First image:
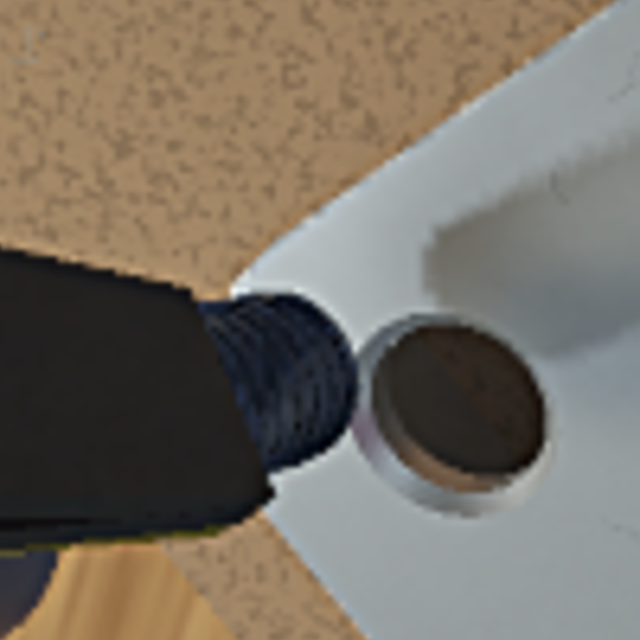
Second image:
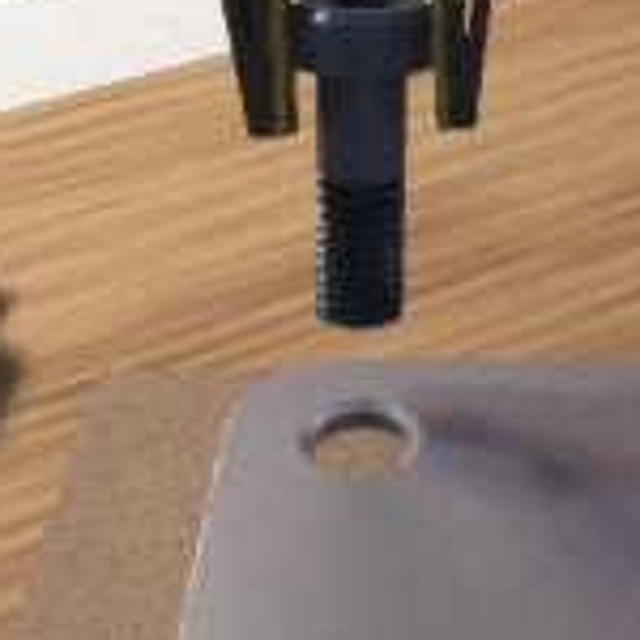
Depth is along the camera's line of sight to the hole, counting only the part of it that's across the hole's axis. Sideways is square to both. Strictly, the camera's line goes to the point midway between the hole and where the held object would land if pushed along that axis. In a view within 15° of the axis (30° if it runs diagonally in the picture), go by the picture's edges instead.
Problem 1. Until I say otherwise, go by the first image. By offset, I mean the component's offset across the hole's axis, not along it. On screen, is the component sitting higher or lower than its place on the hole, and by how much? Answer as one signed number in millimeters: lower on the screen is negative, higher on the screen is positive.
+10 mm

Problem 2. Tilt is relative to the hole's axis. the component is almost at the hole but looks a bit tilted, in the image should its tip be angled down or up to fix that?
its tip should be angled up.
